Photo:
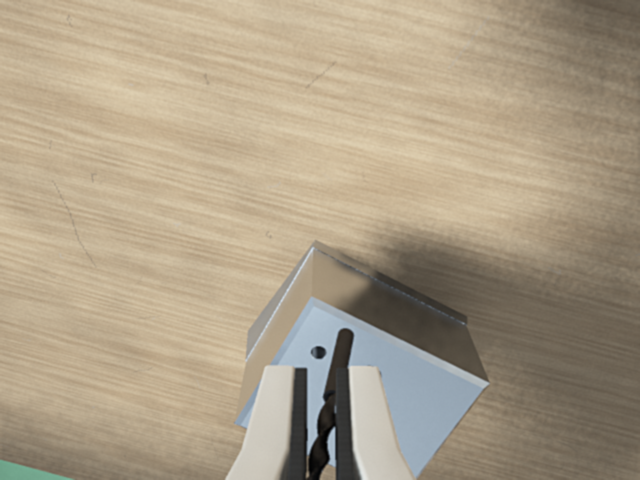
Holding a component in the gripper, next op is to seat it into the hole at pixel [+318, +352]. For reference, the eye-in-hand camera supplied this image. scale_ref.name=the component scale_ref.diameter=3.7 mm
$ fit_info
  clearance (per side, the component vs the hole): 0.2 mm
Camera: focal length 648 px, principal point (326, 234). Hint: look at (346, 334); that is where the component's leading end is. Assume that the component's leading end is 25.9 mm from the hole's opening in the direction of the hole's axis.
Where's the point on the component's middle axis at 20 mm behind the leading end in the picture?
(333, 391)

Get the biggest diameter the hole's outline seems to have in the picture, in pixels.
15 px

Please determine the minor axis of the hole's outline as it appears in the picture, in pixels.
13 px

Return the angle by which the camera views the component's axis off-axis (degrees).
33°

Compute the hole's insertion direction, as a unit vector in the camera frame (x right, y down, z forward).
[-0.01, -0.37, 0.93]

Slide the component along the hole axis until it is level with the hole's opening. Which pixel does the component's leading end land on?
(342, 281)

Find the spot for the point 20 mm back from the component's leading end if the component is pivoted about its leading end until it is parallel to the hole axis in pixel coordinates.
(349, 388)

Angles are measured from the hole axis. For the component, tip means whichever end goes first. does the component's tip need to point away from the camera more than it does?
yes

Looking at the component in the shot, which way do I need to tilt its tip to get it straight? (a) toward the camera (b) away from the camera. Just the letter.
b

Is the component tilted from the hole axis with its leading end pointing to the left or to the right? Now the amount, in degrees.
Right, 9°

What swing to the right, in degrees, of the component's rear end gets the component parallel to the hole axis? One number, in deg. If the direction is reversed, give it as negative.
9

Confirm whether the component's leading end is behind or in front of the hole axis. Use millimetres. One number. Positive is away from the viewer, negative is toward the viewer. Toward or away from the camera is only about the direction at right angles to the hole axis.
-20.9

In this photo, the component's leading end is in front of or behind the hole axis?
In front
